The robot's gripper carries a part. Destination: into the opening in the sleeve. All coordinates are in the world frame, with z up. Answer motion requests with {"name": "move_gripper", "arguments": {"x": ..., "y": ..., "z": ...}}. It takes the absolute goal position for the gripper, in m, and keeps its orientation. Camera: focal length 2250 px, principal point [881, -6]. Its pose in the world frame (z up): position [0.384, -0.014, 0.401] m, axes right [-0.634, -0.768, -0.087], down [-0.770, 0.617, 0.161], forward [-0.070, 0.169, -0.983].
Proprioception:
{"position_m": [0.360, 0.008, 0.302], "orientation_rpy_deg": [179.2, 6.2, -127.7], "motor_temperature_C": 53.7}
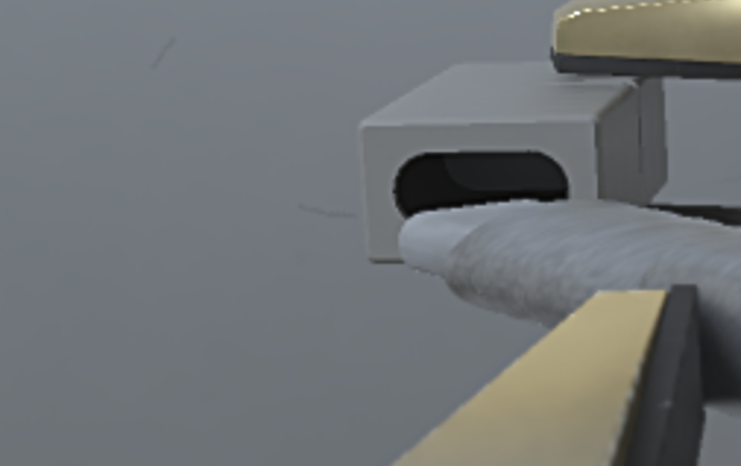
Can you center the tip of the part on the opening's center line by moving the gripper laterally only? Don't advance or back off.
{"name": "move_gripper", "arguments": {"x": 0.362, "y": 0.010, "z": 0.302}}
